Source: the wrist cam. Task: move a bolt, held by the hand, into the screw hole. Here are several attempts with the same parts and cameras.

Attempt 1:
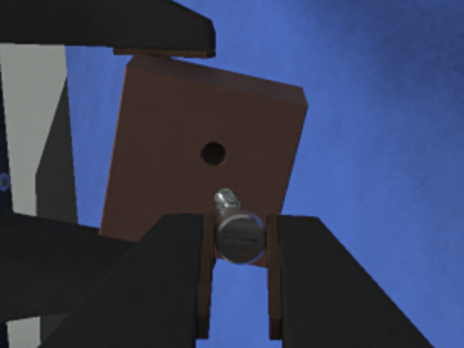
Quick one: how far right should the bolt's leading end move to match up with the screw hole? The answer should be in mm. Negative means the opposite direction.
-3
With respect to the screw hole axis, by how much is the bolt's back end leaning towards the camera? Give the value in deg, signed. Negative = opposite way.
8
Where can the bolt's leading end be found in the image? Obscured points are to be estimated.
x=225, y=199
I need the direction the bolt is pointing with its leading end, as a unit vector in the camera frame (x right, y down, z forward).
[-0.12, -0.25, 0.96]

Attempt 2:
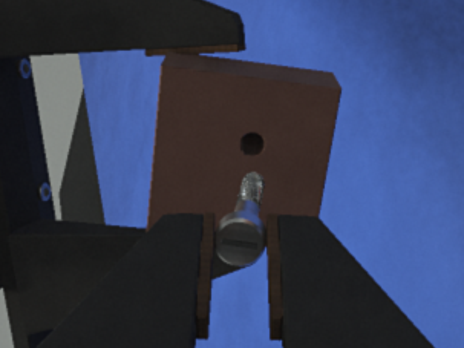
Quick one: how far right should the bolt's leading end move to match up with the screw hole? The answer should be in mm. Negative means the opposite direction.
0
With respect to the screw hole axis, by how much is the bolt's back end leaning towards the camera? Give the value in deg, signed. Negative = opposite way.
0
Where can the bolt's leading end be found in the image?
x=253, y=182
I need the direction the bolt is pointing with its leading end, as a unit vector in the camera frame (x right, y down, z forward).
[0.08, -0.38, 0.92]
